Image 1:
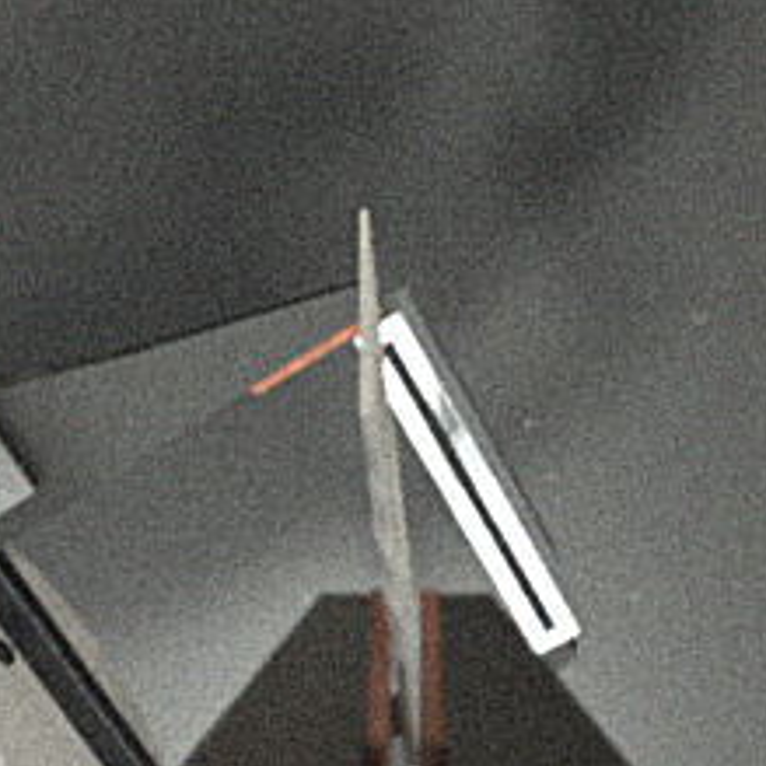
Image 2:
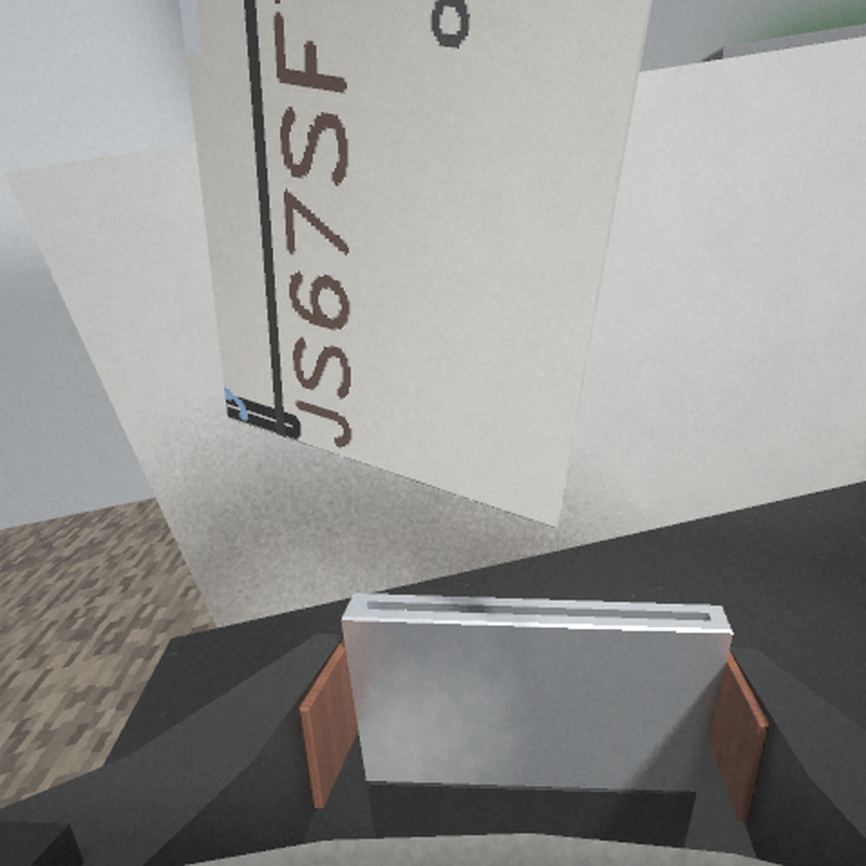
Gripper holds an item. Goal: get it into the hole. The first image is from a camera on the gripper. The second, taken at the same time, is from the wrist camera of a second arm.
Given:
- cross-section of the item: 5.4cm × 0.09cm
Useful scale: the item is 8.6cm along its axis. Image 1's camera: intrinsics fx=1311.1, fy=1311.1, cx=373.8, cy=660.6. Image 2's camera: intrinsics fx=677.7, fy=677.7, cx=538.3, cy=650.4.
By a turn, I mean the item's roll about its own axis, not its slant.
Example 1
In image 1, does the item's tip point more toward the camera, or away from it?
away
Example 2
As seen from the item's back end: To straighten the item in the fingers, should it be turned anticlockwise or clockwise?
clockwise
